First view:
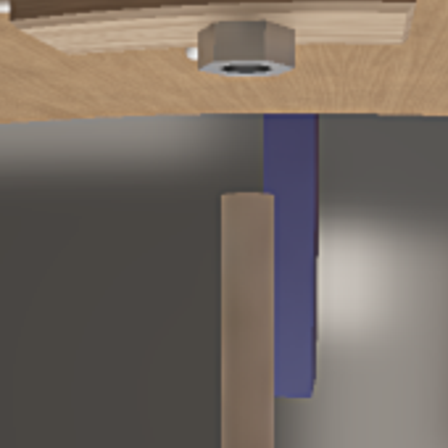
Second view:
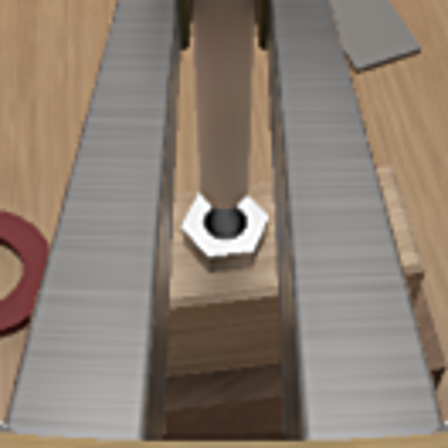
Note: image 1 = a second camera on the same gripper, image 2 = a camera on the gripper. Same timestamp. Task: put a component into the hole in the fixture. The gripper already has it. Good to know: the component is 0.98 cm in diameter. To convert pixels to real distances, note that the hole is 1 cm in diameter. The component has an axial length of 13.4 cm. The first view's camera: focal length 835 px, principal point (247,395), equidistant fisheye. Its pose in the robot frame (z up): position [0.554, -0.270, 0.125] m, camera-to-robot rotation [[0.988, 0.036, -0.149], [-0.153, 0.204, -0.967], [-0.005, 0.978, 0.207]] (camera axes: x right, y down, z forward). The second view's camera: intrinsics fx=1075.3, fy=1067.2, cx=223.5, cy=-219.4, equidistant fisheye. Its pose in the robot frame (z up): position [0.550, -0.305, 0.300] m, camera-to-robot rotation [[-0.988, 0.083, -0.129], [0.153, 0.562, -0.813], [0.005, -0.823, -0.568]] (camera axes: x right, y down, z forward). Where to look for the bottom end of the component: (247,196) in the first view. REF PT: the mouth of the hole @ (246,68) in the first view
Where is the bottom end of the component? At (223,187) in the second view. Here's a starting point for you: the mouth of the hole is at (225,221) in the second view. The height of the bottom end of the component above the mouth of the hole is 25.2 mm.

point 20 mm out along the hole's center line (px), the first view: (245,170)
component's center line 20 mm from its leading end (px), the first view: (247,304)
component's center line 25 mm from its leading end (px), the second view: (223,123)
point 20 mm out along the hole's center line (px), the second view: (225,171)
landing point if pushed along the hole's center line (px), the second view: (223,250)
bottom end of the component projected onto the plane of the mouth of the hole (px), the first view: (248,61)
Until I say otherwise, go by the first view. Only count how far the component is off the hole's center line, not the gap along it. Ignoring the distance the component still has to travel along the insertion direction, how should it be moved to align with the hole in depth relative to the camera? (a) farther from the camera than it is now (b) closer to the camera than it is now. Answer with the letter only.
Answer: a
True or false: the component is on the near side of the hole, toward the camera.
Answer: True
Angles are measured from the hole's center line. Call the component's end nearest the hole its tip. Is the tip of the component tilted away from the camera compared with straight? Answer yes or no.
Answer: yes
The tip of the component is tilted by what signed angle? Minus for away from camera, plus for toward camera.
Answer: -6°
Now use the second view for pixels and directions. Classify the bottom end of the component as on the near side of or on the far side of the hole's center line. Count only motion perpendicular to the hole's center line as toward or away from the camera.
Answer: near side
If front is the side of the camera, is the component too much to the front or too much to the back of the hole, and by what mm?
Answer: Too much to the front, 7.5 mm.
